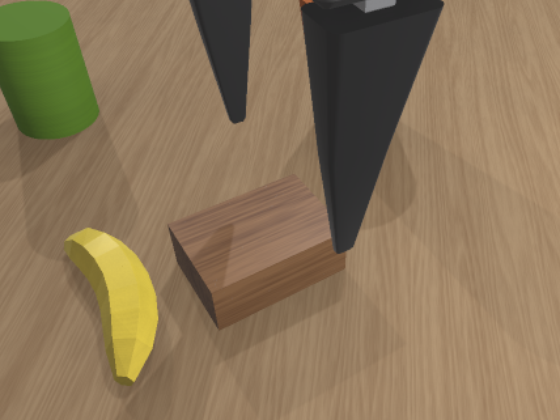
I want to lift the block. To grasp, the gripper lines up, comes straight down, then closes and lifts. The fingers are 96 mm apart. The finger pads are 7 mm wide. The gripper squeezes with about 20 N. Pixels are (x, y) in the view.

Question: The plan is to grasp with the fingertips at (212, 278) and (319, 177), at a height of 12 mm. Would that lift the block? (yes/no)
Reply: no
